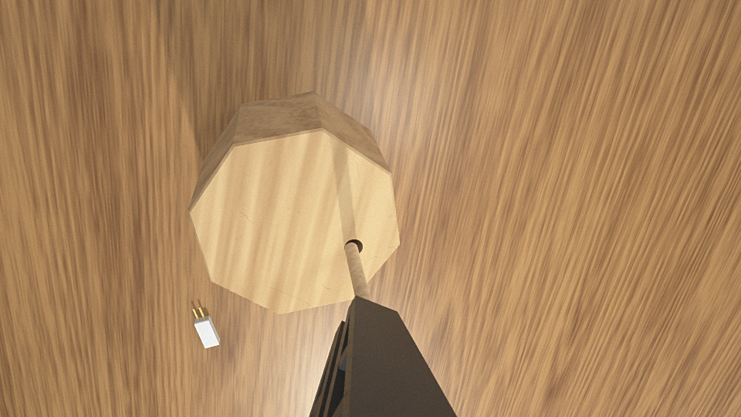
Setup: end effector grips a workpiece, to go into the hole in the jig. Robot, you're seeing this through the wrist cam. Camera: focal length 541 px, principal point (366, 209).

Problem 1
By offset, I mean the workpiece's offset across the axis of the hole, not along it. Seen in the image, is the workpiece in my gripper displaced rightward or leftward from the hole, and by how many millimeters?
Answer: Leftward, 0.9 mm

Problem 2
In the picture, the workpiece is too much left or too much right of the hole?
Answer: Too much left

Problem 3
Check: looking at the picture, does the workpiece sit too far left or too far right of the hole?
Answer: Too far left
